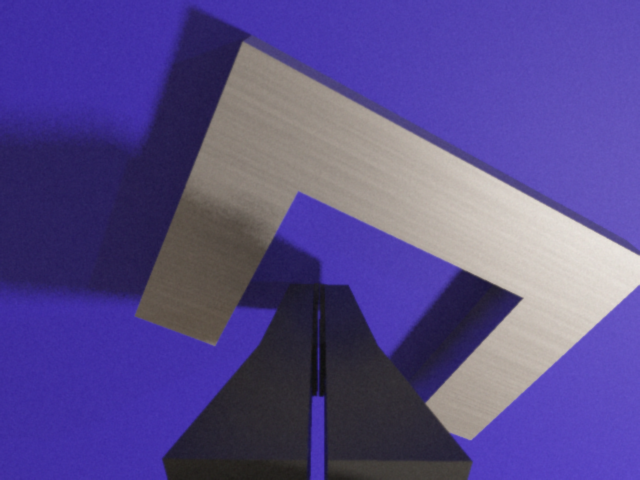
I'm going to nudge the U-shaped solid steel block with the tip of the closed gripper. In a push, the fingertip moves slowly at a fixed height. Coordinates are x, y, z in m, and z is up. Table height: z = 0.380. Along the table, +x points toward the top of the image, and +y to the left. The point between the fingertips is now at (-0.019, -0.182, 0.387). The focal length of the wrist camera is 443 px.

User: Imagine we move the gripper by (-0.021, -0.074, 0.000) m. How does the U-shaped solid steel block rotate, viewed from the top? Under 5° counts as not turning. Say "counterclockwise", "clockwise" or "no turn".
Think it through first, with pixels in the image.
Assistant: The push goes from (319, 307) to (557, 362).
In the image, it goes mostly right.
The center of mass is at (399, 255).
The push's line passes below the center of mass.
Pushing right, below the center of mass, turns it counterclockwise.
Answer: counterclockwise

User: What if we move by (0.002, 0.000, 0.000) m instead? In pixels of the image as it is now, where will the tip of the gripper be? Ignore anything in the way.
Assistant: (319, 300)

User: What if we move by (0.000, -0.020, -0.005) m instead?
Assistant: (387, 296)

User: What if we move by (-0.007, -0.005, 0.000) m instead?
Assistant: (336, 327)
